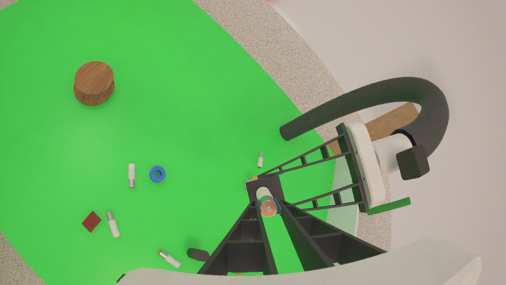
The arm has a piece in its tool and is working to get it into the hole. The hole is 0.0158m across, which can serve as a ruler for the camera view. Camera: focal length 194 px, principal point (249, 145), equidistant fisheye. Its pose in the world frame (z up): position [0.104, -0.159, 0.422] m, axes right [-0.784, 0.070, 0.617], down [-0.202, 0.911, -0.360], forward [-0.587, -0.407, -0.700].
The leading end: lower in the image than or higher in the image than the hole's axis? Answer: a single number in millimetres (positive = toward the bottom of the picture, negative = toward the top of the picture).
-0.7
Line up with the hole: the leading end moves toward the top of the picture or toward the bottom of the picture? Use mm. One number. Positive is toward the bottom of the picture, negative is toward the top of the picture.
0.7
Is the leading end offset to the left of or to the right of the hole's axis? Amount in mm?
Right, 0.1 mm
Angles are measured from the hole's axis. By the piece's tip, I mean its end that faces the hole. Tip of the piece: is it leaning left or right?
Left.
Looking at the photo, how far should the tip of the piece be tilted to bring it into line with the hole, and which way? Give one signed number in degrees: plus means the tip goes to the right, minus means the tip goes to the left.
16°
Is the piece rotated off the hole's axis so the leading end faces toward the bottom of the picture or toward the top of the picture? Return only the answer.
Up
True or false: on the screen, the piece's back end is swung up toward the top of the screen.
False
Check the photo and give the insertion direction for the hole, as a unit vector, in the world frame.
[-0.79, -0.20, -0.58]
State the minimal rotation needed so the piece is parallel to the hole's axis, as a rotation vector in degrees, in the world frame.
[6, 14, -13]
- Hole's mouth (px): (263, 193)
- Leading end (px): (263, 193)
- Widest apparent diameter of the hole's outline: 15 px
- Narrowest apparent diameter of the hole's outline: 14 px
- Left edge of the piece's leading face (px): (256, 193)
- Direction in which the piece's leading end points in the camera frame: [-0.03, -0.01, 1.00]
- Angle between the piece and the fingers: 0°
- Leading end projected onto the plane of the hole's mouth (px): (263, 193)
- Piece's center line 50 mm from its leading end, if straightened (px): (251, 196)
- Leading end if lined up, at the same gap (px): (262, 194)
